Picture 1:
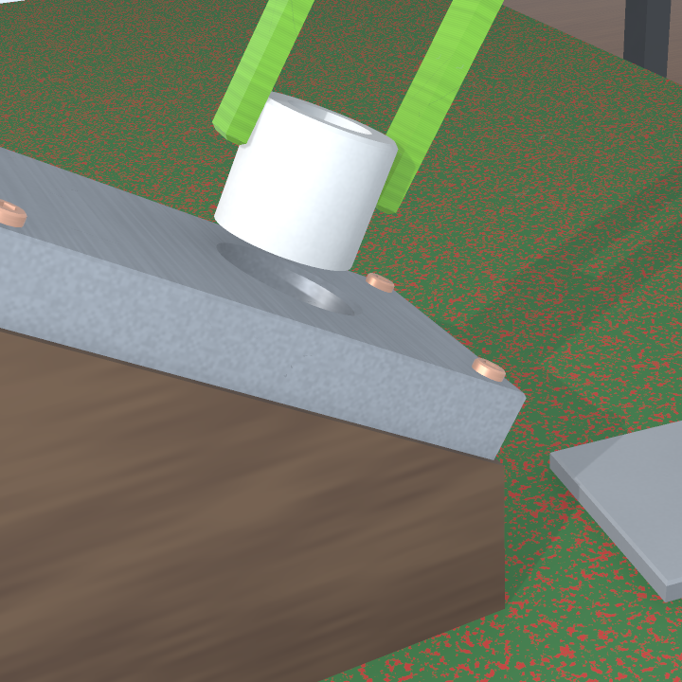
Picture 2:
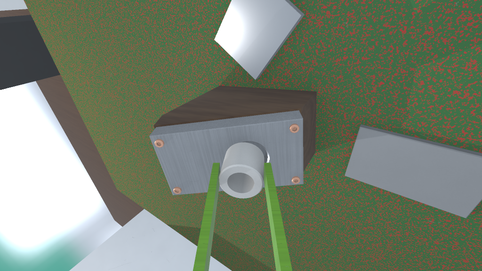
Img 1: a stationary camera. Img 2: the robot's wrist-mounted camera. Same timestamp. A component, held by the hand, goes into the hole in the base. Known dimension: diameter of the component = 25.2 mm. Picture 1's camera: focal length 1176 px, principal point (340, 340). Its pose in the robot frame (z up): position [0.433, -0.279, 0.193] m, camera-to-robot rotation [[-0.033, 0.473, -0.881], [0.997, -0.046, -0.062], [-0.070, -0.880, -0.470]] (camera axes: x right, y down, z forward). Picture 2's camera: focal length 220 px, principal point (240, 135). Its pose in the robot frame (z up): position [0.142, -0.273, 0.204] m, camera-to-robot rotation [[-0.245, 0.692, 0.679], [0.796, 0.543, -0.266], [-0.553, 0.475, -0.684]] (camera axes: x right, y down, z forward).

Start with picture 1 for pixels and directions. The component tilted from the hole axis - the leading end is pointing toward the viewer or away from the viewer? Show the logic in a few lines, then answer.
If it were straight, the component would be seen about 81° from end-on
It's seen about 78° from end-on
Its rear end leans 81 - 78 = 3° toward the viewer, so its leading end points away from the viewer
So: away

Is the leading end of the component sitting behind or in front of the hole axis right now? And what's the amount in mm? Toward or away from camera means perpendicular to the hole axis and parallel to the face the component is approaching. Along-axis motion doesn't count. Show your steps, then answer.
Picture 1: leading end at (283, 240), hole at (290, 278)
Picture 2: leading end at (244, 158), hole at (248, 158)
Let g be the gap along the axis, d the offset away from picture 1's camera, and s the offset to the right in picture 1
s ≈ -3.8 mm
In picture 1 it looks 5.5 mm out along the axis: 0.98 g + 0.19 d = 5.5
In picture 2 it looks 0.1 mm out along the axis: 0.58 g - 0.75 d + 0.31 s = 0.1
Solving: g = 5.2 mm, d = 2.3 mm
So: 2.3 mm behind

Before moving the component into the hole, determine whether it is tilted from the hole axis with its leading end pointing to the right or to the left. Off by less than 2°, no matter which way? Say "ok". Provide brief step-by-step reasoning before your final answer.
Leading end at (283, 240)
20 mm back along its center line: (324, 130)
If it were straight, that would be at (332, 133)
The difference has a component of 7.9 px to the left
At about 5.98 px/mm, that's 7.9 / 5.98 = 1.3 mm
Its rear end leans asin(1.3 / 20) = 4° that way, so its leading end points to the right
So: right
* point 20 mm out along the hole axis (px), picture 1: (339, 172)
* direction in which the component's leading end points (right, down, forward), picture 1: [-0.36, 0.89, 0.27]
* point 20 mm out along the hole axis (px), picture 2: (248, 178)
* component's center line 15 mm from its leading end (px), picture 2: (242, 174)
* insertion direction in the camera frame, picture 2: [0.03, -0.49, 0.87]
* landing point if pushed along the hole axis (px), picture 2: (244, 154)
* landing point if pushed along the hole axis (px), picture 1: (271, 267)
